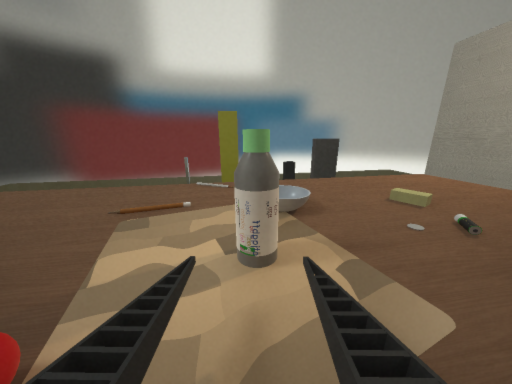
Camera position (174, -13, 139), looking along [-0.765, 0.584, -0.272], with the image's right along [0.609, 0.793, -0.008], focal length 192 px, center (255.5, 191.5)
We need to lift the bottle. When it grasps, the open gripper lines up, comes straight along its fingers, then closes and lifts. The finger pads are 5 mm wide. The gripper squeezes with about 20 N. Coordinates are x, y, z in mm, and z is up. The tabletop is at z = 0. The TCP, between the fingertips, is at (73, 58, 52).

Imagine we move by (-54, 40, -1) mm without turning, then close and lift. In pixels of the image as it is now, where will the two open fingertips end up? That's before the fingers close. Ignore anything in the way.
(212, 222) and (286, 222)

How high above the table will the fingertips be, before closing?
50 mm

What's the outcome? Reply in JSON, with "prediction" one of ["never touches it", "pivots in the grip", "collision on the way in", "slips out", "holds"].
{"prediction": "slips out"}

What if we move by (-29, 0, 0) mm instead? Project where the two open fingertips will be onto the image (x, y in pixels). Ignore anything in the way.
(183, 243) and (275, 243)

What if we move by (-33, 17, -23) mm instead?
(202, 256) and (285, 257)

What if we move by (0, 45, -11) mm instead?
(245, 250) and (334, 250)

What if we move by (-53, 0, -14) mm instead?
(176, 245) and (258, 245)

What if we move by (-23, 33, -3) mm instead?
(220, 237) and (306, 237)

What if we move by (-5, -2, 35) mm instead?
(185, 214) and (297, 214)

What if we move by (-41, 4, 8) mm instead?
(181, 228) and (269, 228)

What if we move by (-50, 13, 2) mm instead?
(189, 228) and (271, 228)
